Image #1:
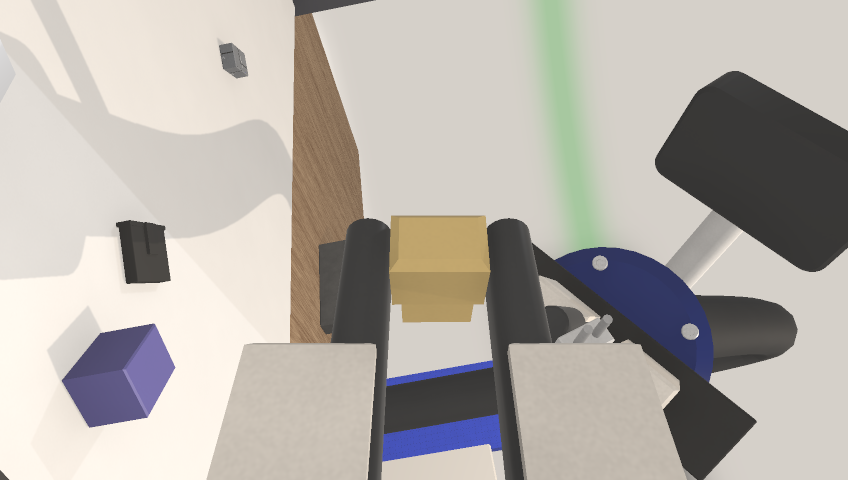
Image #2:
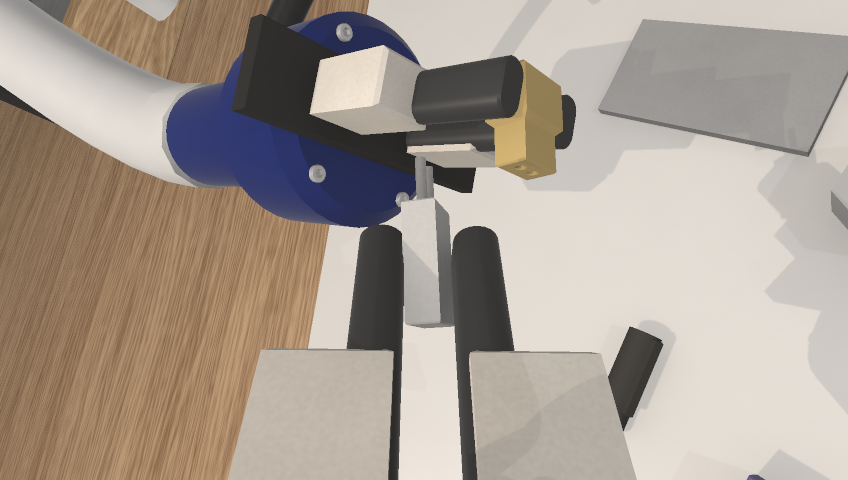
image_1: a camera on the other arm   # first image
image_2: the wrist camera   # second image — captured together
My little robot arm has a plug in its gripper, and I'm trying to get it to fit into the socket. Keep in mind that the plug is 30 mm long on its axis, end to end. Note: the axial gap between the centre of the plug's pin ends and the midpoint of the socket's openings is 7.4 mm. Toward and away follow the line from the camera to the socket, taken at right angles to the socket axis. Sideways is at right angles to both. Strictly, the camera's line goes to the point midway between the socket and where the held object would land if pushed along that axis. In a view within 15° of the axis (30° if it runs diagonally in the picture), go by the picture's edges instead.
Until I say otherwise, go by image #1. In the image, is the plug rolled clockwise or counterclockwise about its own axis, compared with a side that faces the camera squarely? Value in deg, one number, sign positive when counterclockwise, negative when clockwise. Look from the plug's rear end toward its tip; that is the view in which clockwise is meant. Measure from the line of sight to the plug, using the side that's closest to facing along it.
21
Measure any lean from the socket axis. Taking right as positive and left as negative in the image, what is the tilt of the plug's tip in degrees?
2°
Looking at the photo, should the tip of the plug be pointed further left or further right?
It should be pointed further left.
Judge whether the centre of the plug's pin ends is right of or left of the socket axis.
Right
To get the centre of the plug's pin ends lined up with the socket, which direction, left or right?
Left
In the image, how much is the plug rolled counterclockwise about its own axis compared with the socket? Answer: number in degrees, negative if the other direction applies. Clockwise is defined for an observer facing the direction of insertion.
-27
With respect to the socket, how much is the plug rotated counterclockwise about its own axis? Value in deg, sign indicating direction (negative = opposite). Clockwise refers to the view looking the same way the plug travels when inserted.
-27
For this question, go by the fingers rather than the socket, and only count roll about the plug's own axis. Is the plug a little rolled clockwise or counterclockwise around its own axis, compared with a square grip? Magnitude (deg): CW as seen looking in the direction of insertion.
17 degrees counterclockwise
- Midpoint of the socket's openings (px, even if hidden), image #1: [436, 304]
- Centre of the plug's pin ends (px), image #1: [598, 323]
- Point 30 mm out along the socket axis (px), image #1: [433, 360]
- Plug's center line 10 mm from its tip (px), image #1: [584, 340]
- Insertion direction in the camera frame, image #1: [0.00, -0.56, -0.83]
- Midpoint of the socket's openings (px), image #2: [526, 170]
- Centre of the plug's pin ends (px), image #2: [424, 163]
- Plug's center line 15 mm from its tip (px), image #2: [427, 242]
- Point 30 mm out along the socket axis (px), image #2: [530, 300]
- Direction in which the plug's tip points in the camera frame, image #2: [-0.04, -0.97, 0.24]
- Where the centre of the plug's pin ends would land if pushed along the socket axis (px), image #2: [424, 126]
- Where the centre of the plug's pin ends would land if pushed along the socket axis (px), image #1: [607, 308]
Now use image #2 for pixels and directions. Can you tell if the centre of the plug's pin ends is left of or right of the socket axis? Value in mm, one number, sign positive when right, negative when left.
-20.9
